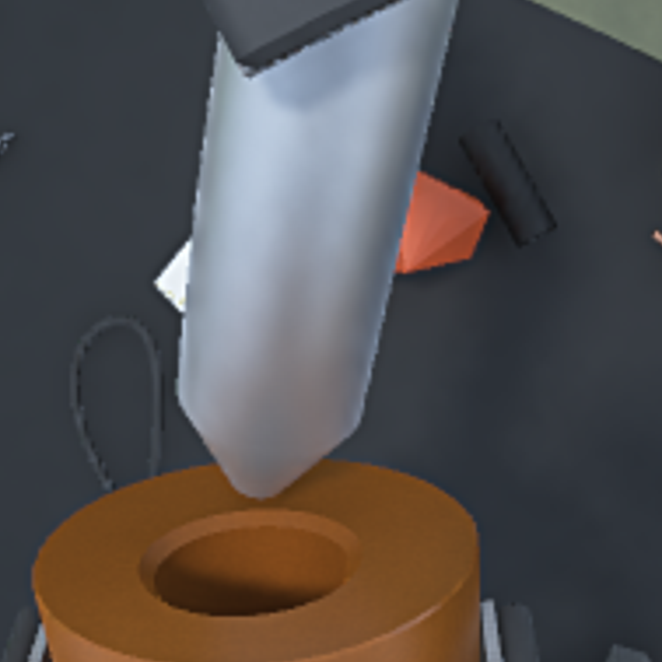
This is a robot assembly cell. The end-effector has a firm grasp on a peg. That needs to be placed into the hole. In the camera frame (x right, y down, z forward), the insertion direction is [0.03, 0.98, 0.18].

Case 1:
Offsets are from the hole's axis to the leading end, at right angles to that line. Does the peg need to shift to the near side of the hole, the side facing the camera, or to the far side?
near

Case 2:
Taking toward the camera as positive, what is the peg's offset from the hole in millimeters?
-17 mm

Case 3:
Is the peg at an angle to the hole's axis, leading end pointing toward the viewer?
no

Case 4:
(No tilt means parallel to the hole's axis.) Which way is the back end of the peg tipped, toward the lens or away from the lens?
Toward the lens

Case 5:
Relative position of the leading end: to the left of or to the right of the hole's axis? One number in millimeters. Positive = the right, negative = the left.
2

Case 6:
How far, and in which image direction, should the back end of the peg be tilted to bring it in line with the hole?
11° to the left
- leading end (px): [257, 480]
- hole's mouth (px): [249, 557]
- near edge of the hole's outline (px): [255, 607]
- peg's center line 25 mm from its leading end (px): [278, 343]
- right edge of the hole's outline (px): [347, 546]
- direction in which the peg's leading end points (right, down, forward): [-0.22, 0.88, 0.43]
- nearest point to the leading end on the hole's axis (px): [246, 528]
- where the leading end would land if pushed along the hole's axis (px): [260, 505]
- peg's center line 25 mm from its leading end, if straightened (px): [243, 322]
